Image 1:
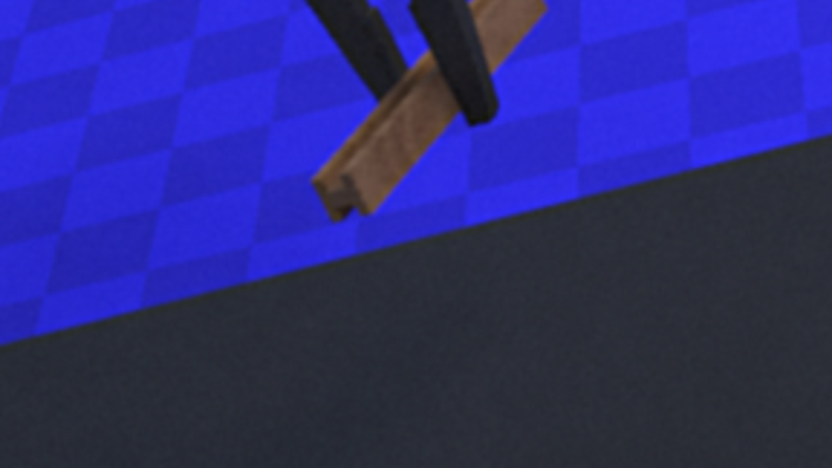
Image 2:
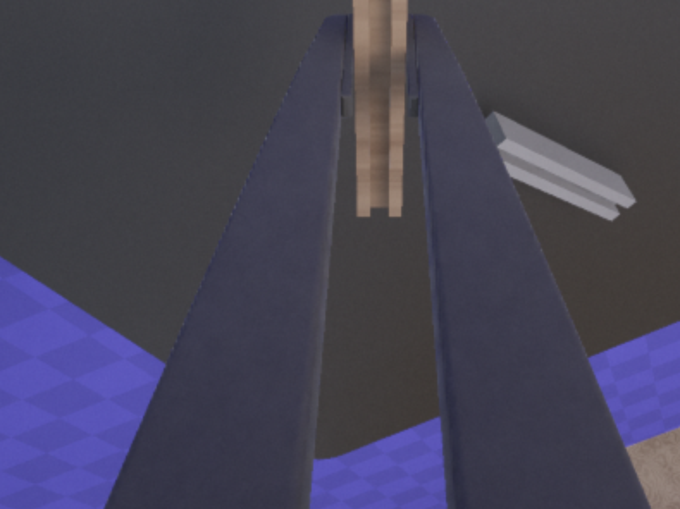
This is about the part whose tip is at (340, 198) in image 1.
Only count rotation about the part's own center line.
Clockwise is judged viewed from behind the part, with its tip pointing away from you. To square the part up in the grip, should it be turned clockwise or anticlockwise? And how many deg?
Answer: 0 deg
